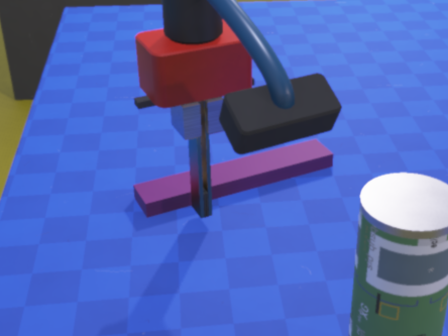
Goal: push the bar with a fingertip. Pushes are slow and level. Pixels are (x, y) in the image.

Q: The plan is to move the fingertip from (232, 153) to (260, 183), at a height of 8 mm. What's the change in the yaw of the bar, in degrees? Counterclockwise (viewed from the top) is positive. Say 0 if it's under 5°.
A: -27
